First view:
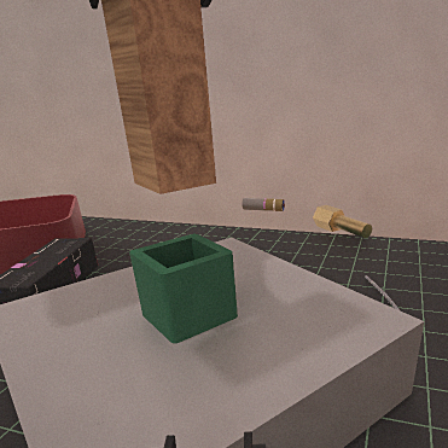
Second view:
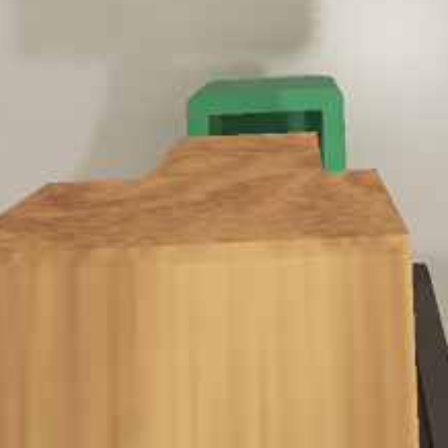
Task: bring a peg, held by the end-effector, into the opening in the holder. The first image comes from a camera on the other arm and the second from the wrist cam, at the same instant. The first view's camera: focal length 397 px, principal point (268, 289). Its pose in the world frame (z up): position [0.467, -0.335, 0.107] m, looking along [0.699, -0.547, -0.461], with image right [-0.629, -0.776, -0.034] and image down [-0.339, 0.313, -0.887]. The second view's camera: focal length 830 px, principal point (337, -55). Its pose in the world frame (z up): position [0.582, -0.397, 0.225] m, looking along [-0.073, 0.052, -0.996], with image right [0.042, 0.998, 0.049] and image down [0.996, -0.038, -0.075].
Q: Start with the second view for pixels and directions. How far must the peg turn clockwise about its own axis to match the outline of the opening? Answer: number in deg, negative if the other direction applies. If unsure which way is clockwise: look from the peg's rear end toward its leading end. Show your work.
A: Across its leading end, its midline runs from (183, 205) to (318, 199)
Matched to the opening, that would run from (183, 206) to (318, 199)
So it's rolled about 1° clockwise
Answer: -1
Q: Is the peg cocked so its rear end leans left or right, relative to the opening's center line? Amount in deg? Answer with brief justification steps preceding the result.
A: Leading end at (251, 202)
50 mm back along its center line: (228, 296)
If it were straight, that would be at (228, 300)
The difference has a component of 0.2 px right
At about 8.45 px/mm, that's 0.2 / 8.45 = 0.0 mm
Its rear end leans asin(0.0 / 50) = 0° that way
Answer: 0 deg
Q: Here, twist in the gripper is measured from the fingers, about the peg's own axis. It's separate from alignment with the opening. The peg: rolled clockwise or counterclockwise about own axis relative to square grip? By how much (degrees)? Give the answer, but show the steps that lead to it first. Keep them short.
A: Across its leading end, its midline runs from (183, 205) to (318, 199)
Square in the fingers, that would run from (183, 205) to (318, 199)
So it's rolled about 0°
Answer: 0 deg
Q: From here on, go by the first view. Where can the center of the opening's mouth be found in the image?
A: (180, 251)
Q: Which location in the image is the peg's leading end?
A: (175, 183)
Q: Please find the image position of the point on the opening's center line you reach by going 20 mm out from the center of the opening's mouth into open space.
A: (173, 206)
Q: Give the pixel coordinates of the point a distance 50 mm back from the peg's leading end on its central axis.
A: (155, 36)
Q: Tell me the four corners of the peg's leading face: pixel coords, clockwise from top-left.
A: (134, 183), (187, 174), (216, 183), (160, 194)
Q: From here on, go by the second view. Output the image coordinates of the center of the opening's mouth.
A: (267, 170)
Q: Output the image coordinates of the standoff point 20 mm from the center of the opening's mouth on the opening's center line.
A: (264, 191)
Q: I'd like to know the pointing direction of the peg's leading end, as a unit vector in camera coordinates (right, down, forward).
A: [-0.05, 0.09, 1.00]
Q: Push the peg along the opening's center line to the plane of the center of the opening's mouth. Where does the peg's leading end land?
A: (258, 171)
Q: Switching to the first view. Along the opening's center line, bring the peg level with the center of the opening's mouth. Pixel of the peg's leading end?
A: (184, 250)
